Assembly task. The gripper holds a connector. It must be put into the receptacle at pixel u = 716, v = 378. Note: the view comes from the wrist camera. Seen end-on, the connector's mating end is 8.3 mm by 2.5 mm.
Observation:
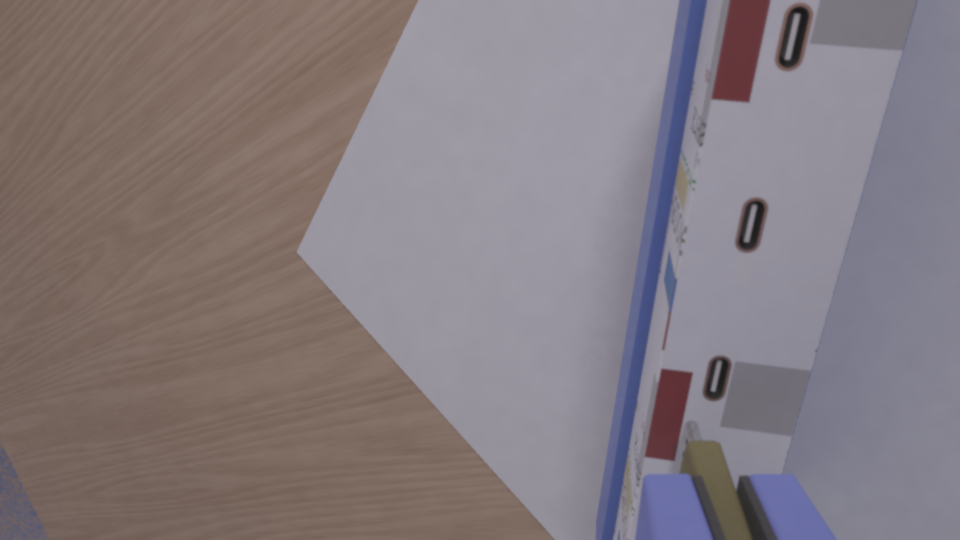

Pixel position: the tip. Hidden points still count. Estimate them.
[687, 434]

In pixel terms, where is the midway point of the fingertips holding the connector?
[711, 516]

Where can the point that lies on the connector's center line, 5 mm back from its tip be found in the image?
[694, 455]

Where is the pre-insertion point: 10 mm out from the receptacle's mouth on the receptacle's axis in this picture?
[724, 409]

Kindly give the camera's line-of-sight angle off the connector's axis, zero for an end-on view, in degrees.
51

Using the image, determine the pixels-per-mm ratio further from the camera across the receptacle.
4.6

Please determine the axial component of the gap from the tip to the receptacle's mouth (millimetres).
3.6

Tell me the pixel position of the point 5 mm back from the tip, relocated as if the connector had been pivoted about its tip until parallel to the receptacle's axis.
[690, 451]

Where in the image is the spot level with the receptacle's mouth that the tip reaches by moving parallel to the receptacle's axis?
[686, 423]

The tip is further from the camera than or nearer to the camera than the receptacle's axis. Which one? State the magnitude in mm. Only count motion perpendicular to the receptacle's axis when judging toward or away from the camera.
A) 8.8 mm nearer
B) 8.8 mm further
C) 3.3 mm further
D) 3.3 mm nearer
B

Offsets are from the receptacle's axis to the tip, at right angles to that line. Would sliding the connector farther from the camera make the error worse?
Yes

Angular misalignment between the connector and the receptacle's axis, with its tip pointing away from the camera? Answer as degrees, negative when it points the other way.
-14

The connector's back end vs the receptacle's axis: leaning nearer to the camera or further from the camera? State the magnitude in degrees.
14 degrees further

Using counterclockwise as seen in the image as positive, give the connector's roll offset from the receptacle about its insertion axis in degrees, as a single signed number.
2

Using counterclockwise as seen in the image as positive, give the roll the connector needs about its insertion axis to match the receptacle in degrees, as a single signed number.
-2

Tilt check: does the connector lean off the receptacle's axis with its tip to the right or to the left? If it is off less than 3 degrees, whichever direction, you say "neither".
Left

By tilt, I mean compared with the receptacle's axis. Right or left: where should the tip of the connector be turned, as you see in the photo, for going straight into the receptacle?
right
